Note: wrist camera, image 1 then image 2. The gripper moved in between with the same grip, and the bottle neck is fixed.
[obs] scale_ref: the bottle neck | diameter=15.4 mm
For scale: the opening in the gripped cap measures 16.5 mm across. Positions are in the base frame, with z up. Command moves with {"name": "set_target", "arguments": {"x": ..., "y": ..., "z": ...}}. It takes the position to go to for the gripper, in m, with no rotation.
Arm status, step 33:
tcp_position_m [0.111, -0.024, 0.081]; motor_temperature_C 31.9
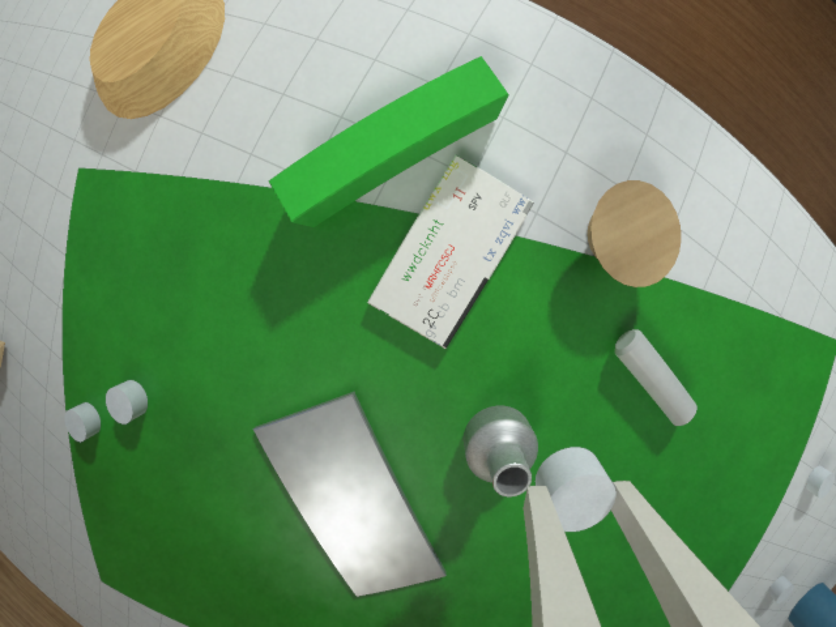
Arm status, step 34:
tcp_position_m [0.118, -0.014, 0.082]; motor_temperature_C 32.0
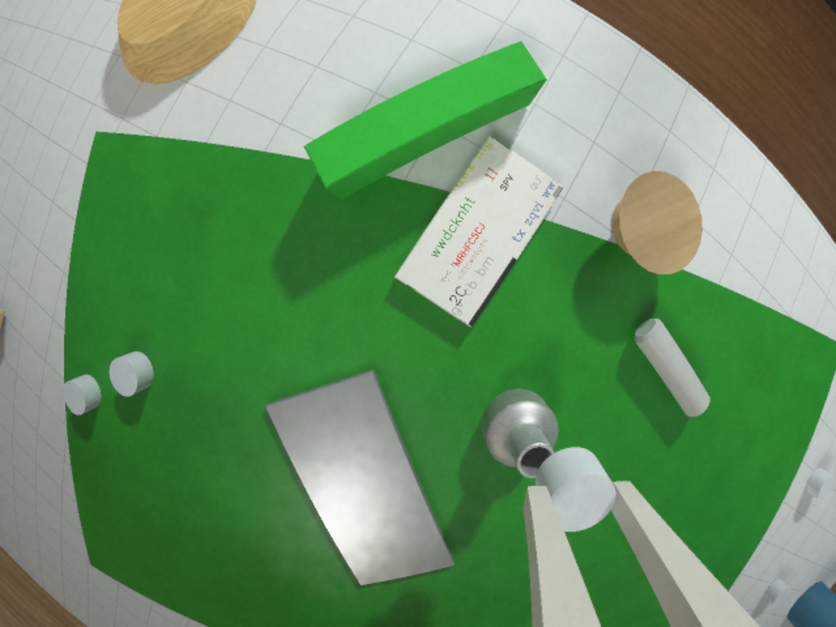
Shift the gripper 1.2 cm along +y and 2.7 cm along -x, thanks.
{"name": "set_target", "arguments": {"x": 0.091, "y": -0.002, "z": 0.082}}
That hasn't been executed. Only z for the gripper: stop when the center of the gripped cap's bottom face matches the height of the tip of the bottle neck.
{"name": "set_target", "arguments": {"x": 0.118, "y": -0.014, "z": 0.052}}
